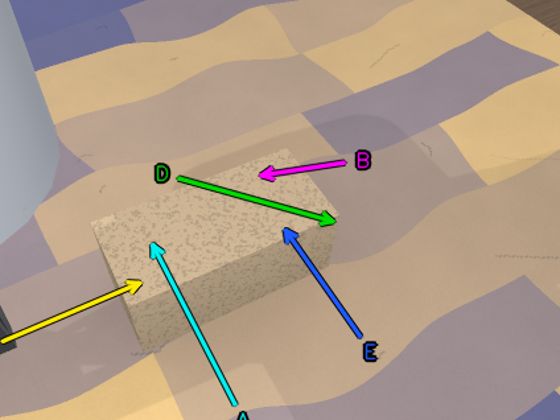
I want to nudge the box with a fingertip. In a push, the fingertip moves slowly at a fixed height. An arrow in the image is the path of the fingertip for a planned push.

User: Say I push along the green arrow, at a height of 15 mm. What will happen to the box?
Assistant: It slides, and turns clockwise by about 35° (seen from above).
